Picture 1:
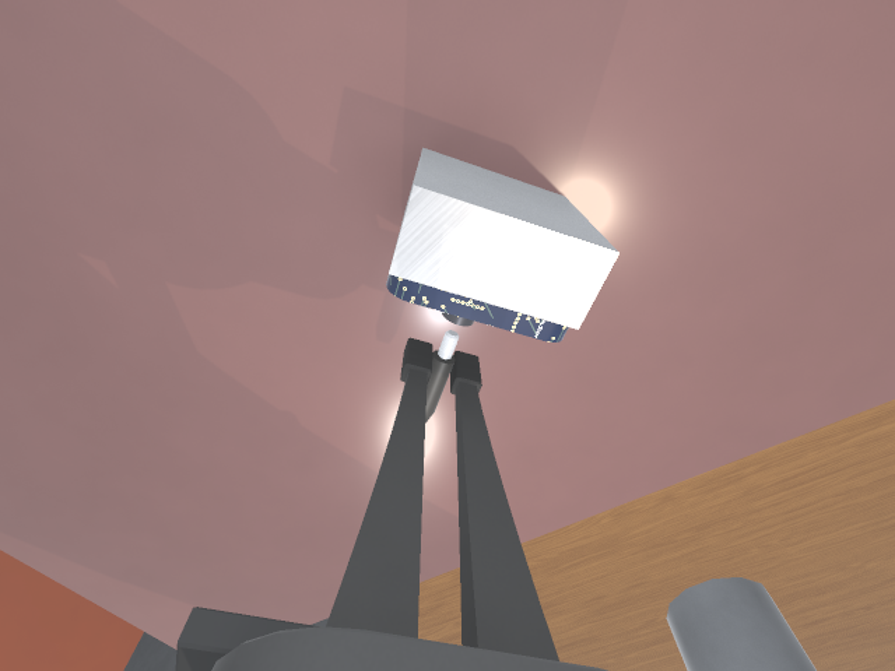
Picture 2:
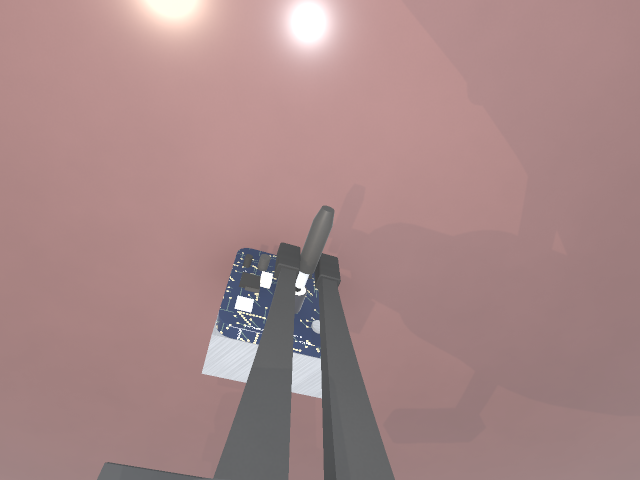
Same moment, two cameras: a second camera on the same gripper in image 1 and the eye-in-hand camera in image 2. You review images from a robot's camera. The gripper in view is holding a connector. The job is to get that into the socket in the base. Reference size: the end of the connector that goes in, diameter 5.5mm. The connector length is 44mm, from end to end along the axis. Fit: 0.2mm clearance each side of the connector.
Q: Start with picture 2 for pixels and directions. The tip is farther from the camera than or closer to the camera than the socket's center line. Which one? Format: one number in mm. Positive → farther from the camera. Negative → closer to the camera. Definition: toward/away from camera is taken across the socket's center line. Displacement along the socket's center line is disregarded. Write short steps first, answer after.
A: Picture 2: tip at [298, 286], socket at [295, 287]
Picture 1: tip at [453, 333], socket at [457, 317]
Let g be the gap along the axis, d the offset away from picture 2's camera, and s the offset to the right in picture 2
s ≈ 1.2 mm
In picture 2 it looks 1.4 mm out along the axis: 0.81 g + 0.59 d = 1.4
In picture 1 it looks 6.2 mm out along the axis: 0.9 g - 0.4 d + 0.16 s = 6.2
Solving: g = 4.8 mm, d = -4.2 mm
Final answer: -4.2

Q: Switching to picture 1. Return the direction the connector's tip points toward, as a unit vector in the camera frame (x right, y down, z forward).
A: [0.31, -0.82, -0.47]

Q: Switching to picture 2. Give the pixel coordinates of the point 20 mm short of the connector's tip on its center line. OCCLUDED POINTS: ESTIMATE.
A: [311, 253]

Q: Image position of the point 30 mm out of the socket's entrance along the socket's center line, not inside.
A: [314, 239]

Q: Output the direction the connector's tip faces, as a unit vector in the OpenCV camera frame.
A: [-0.31, 0.82, 0.47]

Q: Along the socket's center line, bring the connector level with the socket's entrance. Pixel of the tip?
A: [296, 293]

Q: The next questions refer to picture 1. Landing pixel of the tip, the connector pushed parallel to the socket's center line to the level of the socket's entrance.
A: [457, 322]
